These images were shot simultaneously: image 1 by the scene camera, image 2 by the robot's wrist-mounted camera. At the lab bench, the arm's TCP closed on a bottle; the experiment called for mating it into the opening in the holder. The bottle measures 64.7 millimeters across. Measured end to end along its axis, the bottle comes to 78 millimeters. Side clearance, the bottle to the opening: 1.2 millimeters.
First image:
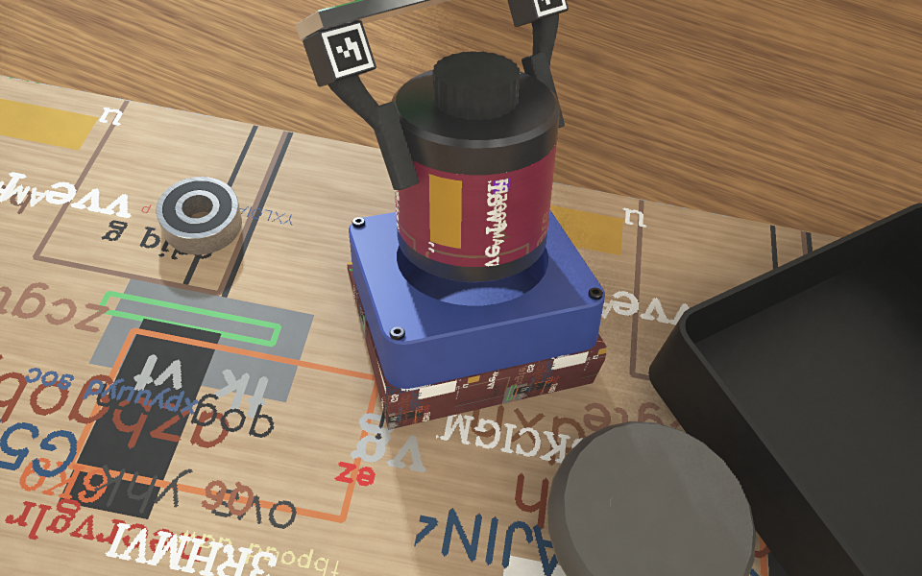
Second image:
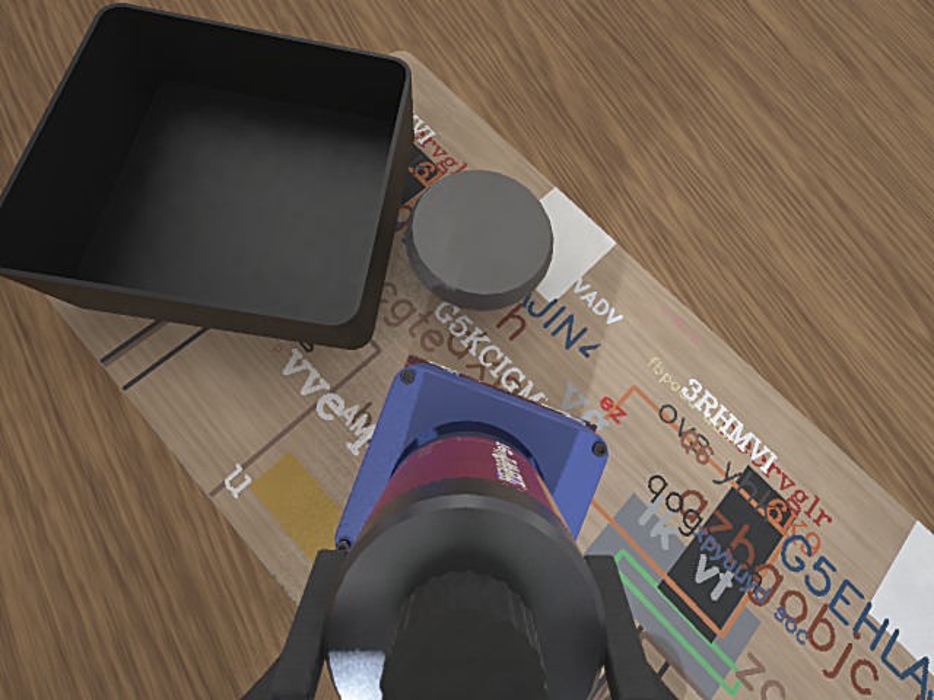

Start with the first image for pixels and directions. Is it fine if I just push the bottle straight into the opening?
Yes. It's lined up and straight, so slide it straight in.
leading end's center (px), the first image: (472, 237)
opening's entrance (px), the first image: (472, 254)
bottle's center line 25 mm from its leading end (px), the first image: (473, 189)
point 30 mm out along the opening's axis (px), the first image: (474, 198)
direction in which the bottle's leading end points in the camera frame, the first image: [-0.01, 0.76, 0.65]
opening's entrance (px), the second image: (466, 500)
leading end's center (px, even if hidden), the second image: (466, 511)
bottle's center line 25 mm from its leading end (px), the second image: (465, 545)
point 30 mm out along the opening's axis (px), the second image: (465, 536)
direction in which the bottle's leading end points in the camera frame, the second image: [0.01, -0.02, 1.00]
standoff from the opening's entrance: 9.3 mm
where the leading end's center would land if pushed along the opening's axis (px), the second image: (466, 502)
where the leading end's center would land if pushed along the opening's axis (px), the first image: (471, 254)
